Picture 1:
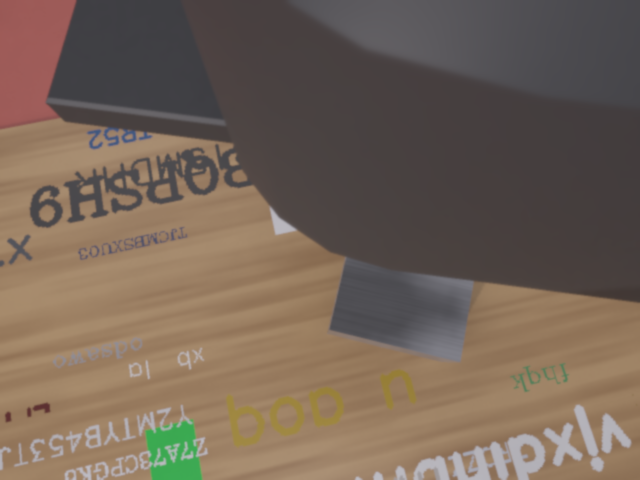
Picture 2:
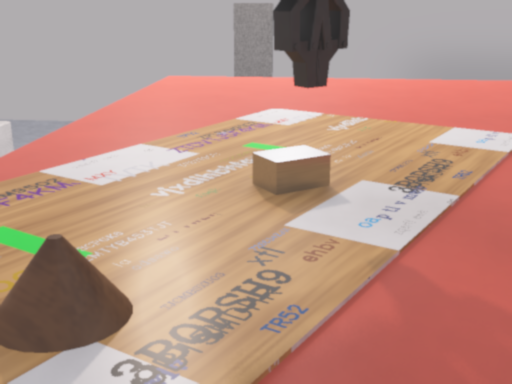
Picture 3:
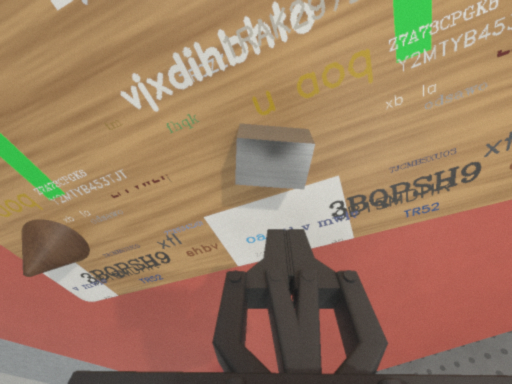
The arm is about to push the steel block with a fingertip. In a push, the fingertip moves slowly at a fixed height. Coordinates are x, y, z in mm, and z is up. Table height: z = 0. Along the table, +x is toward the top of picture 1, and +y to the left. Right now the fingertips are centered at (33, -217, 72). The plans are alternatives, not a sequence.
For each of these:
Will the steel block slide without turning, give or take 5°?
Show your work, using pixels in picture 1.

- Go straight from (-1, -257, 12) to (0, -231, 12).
Center of mass: (397, 303)
Path: (501, 358) to (429, 356)
Looking along the push, its line passes 19 mm left of the center of mass.
Pushing on the left turns it clockwise.
Answer: No.

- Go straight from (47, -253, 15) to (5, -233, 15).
Center of mass: (397, 303)
Path: (484, 229) to (438, 340)
Looking along the push, its line passes 18 mm left of the center of mass.
Pushing on the left turns it clockwise.
Answer: No.

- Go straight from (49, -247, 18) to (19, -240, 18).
Center of mass: (397, 303)
Path: (469, 222) to (456, 300)
Looking along the push, its line passes 19 mm left of the center of mass.
Pushing on the left turns it clockwise.
Answer: No.

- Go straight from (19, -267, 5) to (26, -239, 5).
Center of mass: (397, 303)
Path: (517, 304) to (442, 286)
Looking along the push, its line passes 11 mm right of the center of mass.
Pushing on the right turns it counterclockwise.
Answer: No.

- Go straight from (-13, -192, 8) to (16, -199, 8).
Center of mass: (397, 303)
Path: (323, 392) to (342, 311)
Looking along the push, its line passes 19 mm left of the center of mass.
Pushing on the left turns it clockwise.
Answer: No.
